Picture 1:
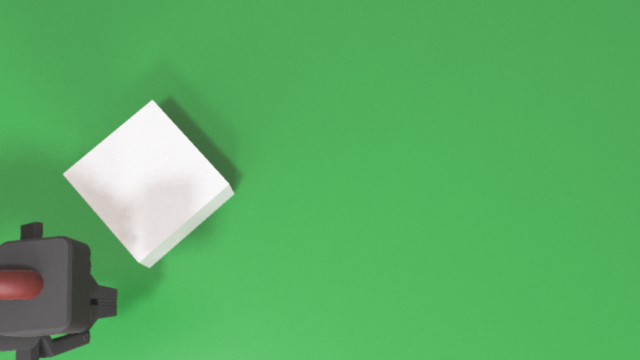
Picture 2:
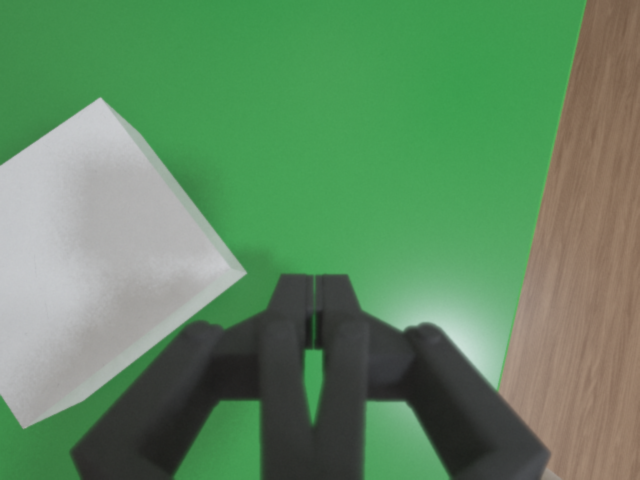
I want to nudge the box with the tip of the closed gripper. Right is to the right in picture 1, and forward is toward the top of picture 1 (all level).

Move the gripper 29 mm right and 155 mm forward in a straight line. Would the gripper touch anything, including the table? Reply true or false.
false
